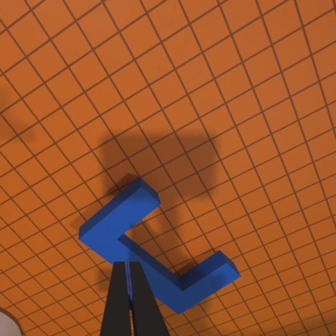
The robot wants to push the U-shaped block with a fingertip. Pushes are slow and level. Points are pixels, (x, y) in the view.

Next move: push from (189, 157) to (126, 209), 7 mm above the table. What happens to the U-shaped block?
It slides, and turns counterclockwise by about 15° (seen from above).

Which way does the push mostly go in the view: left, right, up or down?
left
